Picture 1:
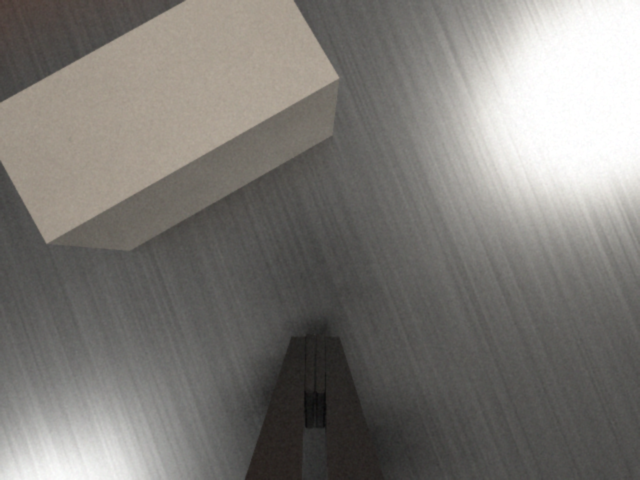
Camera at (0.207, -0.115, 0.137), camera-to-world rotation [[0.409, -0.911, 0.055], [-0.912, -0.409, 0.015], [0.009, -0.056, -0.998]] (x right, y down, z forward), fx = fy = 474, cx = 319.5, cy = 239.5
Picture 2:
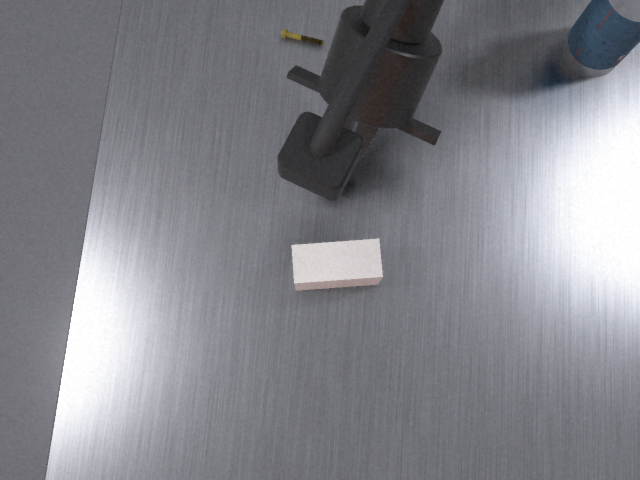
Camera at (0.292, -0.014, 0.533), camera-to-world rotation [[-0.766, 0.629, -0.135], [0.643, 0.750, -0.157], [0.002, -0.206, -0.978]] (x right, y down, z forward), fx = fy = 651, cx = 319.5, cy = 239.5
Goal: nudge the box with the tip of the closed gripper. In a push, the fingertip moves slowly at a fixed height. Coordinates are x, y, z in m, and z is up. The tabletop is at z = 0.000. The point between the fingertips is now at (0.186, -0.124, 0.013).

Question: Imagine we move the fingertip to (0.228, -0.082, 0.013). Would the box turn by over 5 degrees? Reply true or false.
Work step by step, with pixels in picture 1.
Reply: The push goes from (315, 352) to (232, 141).
In picture 1, it goes mostly up.
The center of mass is at (187, 127). Projected to the push's height, it's at (195, 136).
The push's line passes right of the center of mass.
Pushing up, right of the center of mass, turns it counterclockwise.
Answer: true

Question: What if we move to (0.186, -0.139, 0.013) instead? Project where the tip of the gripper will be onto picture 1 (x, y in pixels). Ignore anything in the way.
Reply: (367, 376)
